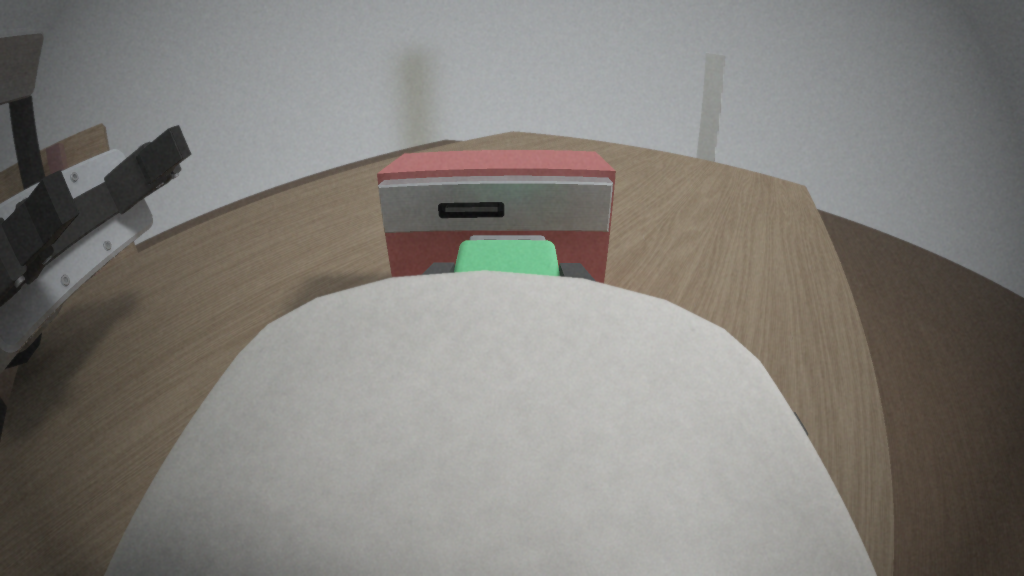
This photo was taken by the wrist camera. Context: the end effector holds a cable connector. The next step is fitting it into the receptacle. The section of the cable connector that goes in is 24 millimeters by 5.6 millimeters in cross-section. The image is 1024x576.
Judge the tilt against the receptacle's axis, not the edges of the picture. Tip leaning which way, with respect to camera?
Toward the camera.
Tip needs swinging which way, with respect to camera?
Away from the camera.
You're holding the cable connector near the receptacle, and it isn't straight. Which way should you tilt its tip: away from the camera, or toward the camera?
away
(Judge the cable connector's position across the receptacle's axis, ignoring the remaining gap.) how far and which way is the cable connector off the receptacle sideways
14.1 mm right
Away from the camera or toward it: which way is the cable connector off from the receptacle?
away
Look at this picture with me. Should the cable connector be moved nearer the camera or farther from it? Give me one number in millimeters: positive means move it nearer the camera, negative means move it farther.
+1.8 mm
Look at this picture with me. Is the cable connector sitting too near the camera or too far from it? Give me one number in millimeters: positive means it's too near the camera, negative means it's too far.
-1.8 mm
